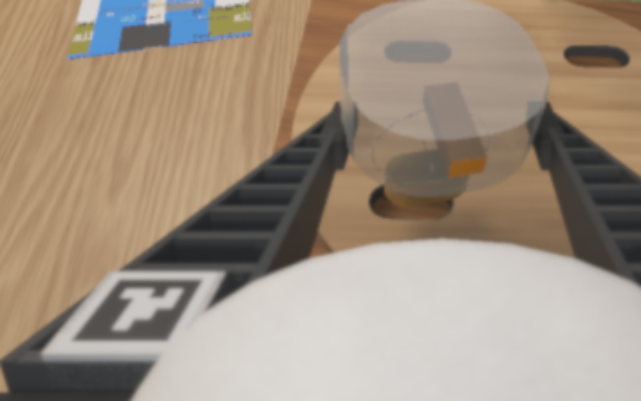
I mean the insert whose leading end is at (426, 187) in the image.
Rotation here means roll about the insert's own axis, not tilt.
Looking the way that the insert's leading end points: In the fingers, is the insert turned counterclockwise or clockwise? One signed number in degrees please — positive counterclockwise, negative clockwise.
16
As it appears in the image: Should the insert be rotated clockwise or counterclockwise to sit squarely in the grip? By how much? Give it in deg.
Clockwise, 16 degrees
